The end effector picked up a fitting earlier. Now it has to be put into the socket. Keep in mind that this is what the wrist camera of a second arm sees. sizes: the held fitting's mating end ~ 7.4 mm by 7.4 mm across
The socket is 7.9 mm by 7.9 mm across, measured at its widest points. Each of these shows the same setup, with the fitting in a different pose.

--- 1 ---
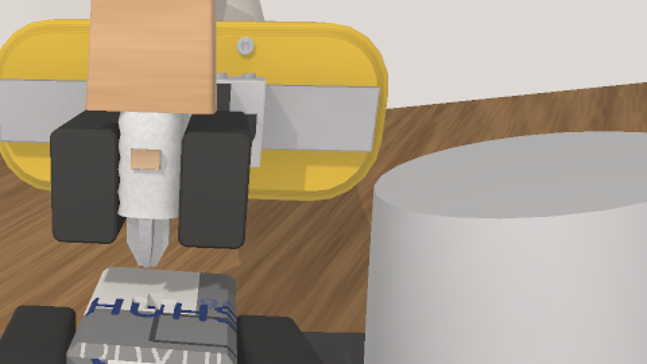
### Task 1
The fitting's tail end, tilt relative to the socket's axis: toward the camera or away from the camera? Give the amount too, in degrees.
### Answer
away, 2 degrees
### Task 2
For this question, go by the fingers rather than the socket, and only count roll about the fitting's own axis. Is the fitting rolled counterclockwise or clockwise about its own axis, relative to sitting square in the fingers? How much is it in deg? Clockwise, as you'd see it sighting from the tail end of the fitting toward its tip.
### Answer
clockwise, 4 degrees
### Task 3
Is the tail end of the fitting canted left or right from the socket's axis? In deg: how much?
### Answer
left, 1 degree
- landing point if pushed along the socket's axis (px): [146, 297]
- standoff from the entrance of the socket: 6 mm

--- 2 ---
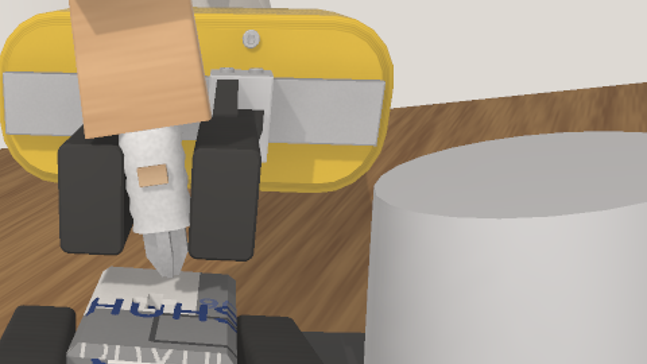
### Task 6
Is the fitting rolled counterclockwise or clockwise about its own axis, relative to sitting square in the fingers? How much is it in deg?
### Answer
0 degrees
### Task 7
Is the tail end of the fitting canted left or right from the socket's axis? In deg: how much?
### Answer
left, 11 degrees
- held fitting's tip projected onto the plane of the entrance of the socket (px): [169, 295]
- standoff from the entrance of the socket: 4 mm

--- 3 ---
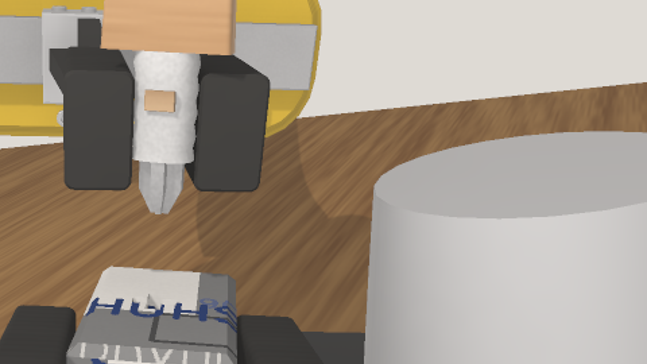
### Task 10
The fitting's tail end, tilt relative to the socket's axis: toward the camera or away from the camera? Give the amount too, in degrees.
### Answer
0 degrees
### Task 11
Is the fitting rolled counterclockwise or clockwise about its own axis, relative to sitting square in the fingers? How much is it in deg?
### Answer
clockwise, 18 degrees
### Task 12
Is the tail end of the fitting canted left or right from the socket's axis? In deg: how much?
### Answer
0 degrees
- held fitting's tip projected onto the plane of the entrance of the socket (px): [155, 294]
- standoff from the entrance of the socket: 15 mm

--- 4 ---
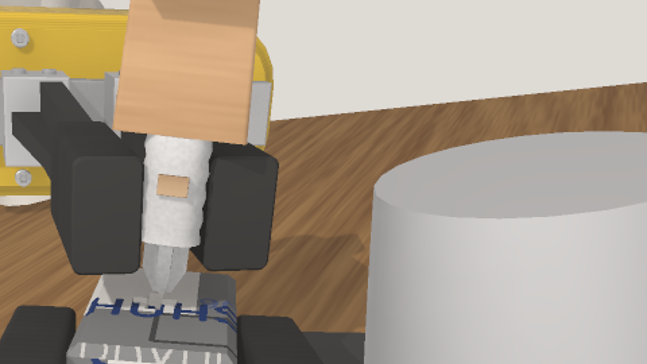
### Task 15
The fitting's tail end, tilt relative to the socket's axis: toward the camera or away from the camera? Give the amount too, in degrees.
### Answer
0 degrees
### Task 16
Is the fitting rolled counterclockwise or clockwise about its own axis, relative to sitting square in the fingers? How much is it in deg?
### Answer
clockwise, 17 degrees
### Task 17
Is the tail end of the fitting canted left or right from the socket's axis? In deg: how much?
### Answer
right, 3 degrees
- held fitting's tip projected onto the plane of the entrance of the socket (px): [160, 311]
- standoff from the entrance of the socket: 4 mm

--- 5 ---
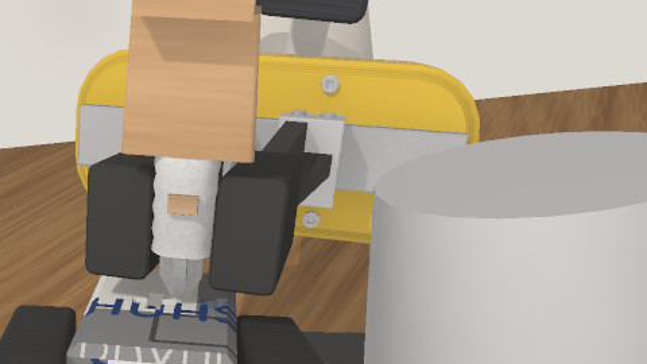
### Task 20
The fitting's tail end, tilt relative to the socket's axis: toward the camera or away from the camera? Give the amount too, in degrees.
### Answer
toward, 9 degrees
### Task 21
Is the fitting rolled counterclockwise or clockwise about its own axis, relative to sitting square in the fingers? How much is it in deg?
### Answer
counterclockwise, 6 degrees
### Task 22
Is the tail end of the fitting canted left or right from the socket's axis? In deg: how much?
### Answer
0 degrees
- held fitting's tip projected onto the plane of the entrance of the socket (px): [179, 301]
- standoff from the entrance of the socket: 1 mm

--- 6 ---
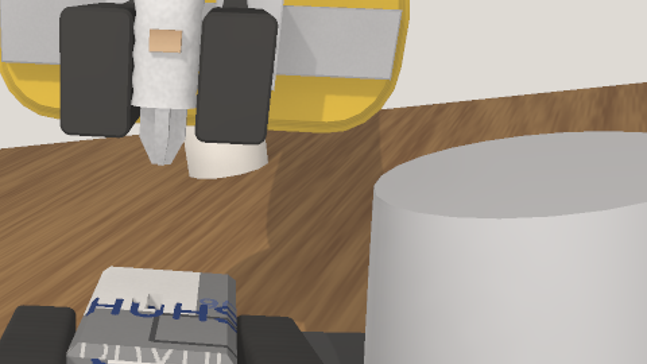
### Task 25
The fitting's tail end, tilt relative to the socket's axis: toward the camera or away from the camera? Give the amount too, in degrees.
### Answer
0 degrees
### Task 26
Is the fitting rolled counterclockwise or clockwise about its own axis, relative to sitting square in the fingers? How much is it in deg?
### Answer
0 degrees
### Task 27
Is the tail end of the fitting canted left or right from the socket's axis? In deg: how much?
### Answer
0 degrees
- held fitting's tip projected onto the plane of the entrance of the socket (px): [154, 301]
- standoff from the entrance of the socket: 24 mm

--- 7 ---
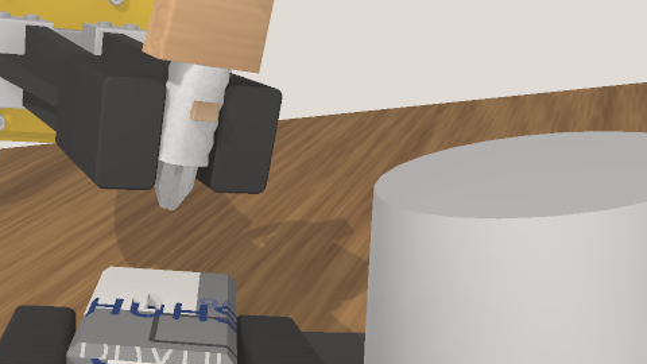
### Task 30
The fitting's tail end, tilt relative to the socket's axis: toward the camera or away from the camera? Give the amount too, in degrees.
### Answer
toward, 3 degrees
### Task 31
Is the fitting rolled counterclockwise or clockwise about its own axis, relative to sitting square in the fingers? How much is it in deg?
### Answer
counterclockwise, 10 degrees
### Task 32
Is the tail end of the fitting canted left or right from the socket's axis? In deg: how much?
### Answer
right, 10 degrees
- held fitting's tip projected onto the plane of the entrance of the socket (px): [164, 274]
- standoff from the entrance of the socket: 13 mm

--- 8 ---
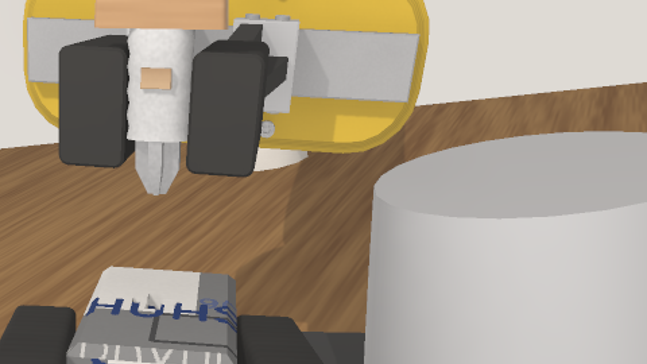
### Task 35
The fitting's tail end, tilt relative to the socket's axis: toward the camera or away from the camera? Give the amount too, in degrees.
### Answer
away, 2 degrees
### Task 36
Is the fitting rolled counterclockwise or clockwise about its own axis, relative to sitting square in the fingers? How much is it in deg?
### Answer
0 degrees
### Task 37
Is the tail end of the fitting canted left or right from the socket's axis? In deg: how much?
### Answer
left, 1 degree
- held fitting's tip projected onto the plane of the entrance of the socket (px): [152, 293]
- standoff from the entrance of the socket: 18 mm
